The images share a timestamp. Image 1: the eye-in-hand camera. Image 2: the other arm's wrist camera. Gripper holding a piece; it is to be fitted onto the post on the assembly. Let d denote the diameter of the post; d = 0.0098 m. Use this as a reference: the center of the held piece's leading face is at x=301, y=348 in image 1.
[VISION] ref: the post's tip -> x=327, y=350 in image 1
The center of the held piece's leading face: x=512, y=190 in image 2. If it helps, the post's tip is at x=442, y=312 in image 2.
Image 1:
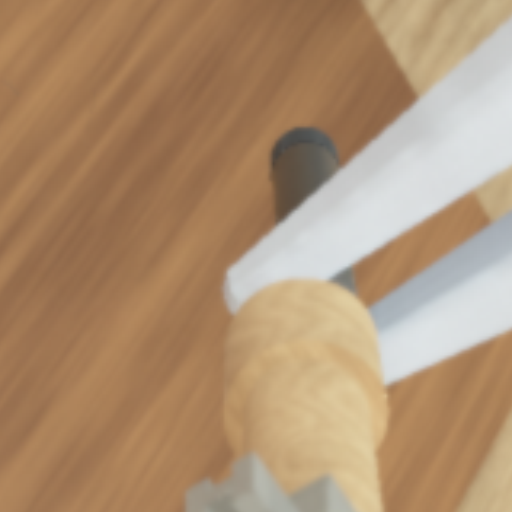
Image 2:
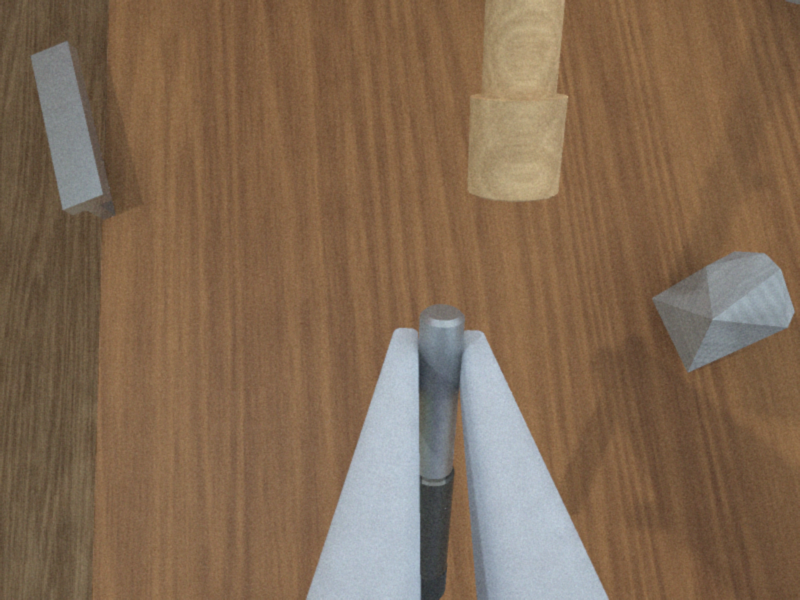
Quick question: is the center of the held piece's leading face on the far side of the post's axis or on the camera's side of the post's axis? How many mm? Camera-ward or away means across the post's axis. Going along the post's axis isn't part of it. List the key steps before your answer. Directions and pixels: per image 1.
Image 1: leading end at x=301, y=348, post at x=327, y=350
Image 2: leading end at x=512, y=190, post at x=442, y=312
Let g be the gap along the axis, d the offset away from image 1's camera, and s the offset to the right in image 1
s ≈ -3.1 mm
In image 1 it looks -0.6 mm out along the axis: 0.36 g + 0.93 d + 0.02 s = -0.6
In image 2 it looks 24.0 mm out along the axis: 0.89 g + 0.17 d - 0.43 s = 24.0
Solving: g = 27.6 mm, d = -11.3 mm
So: camera's side, 11.3 mm
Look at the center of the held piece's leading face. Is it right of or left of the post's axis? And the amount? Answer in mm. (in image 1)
left, 3.1 mm
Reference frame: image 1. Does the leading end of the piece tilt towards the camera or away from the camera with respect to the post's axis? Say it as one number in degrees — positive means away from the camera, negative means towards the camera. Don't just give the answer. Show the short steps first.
Leading end at x=301, y=348
30 mm back along its center line: x=309, y=474
If it were straight, that would be at x=311, y=460
The difference has a component of 13.9 px away from the camera
At about 9.3 px/mm, that's 13.9 / 9.3 = 1.5 mm
Its tail end leans asin(1.5 / 30) = 3° that way, so its leading end points towards the camera
So: -3
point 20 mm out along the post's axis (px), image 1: x=335, y=412
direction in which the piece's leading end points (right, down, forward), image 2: [0.02, 0.91, 0.42]
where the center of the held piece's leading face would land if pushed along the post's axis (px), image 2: x=497, y=318
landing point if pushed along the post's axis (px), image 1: x=293, y=267
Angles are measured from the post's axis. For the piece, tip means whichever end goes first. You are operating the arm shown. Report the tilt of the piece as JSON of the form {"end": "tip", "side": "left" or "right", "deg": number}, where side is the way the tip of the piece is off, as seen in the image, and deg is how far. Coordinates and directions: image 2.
{"end": "tip", "side": "right", "deg": 3}
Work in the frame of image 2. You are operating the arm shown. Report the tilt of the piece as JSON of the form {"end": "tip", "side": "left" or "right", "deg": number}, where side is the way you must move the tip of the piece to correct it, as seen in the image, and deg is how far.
{"end": "tip", "side": "left", "deg": 3}
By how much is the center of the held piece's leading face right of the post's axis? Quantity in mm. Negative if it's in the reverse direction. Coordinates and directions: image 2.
11.8
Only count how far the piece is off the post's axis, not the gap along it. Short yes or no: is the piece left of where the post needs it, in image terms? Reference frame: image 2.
No
